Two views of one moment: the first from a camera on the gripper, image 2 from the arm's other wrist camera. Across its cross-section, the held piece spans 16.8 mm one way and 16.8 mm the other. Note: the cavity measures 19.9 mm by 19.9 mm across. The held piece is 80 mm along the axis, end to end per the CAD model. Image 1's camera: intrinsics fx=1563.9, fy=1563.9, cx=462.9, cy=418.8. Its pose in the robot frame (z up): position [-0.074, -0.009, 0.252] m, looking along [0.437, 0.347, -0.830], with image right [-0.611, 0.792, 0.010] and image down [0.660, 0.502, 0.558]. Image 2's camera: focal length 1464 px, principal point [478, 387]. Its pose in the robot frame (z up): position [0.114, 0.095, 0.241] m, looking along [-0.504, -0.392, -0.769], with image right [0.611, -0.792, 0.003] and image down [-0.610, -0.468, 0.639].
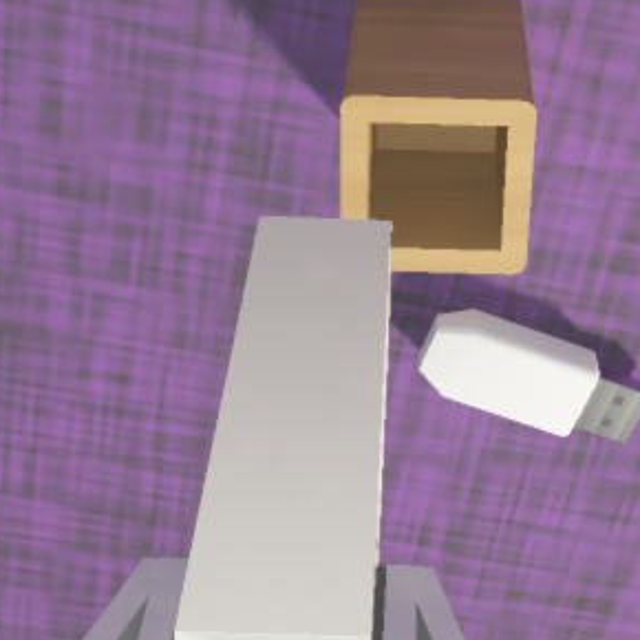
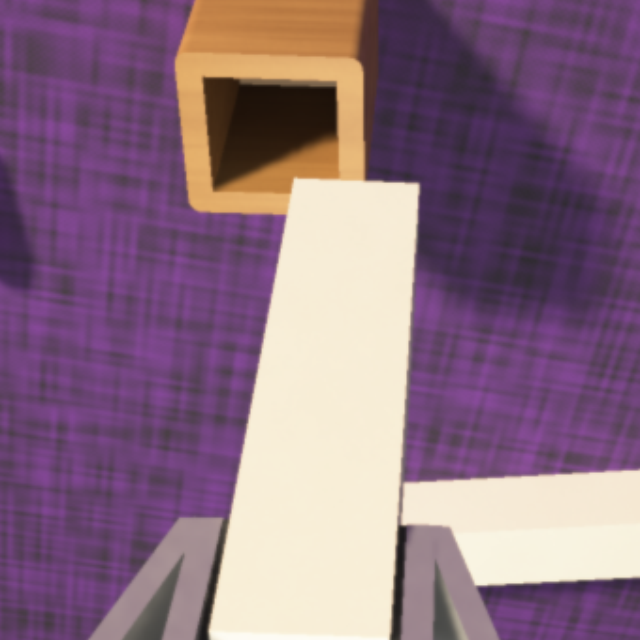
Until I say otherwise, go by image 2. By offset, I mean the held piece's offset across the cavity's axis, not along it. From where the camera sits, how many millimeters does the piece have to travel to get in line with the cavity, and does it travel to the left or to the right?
14 mm, to the left
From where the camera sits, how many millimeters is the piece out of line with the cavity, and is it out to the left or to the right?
14 mm, to the right
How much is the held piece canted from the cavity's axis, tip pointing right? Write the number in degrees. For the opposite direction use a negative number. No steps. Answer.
0
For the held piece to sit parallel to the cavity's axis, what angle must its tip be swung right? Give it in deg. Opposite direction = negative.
0
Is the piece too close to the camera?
Yes.
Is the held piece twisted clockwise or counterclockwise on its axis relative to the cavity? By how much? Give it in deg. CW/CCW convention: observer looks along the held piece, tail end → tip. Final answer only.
Clockwise, 1 degree
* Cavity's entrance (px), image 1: [436, 188]
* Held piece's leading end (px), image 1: [325, 275]
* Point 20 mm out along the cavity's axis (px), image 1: [435, 253]
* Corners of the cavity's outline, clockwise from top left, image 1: [367, 121], [508, 126], [501, 251], [367, 247]
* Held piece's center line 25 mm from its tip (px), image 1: [313, 377]
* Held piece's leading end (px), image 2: [356, 232]
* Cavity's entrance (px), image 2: [273, 137]
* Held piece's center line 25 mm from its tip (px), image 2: [343, 344]
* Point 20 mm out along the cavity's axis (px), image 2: [258, 209]
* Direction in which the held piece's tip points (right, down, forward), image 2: [0.00, -0.64, 0.77]
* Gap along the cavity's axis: 26 mm
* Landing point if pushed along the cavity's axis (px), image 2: [367, 137]
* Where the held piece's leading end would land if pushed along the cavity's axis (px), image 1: [337, 189]
